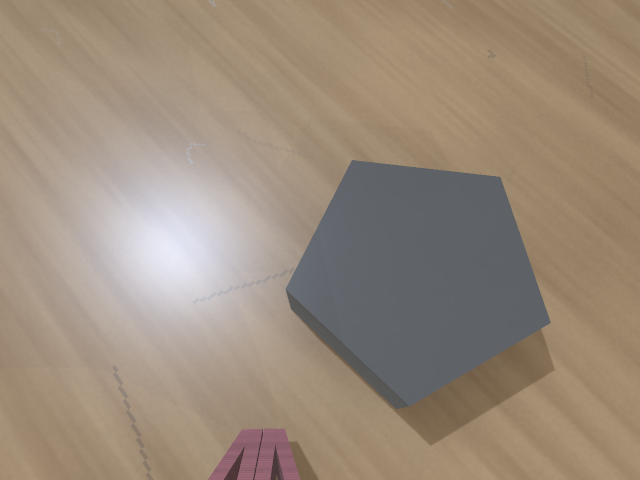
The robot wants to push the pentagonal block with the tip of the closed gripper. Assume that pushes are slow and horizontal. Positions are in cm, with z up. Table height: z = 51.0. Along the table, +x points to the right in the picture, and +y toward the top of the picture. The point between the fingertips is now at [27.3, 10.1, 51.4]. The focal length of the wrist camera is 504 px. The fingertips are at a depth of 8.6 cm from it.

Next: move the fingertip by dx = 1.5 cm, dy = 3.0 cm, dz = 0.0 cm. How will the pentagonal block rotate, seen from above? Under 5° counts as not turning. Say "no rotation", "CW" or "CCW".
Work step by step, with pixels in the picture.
The push goes from [264, 441] to [348, 273].
In the picture, it goes mostly up.
The center of mass is at [411, 277]. Projected to the push's height, it's at [408, 282].
The push's line passes left of the center of mass.
Pushing up, left of the center of mass, turns it clockwise.
Answer: CW
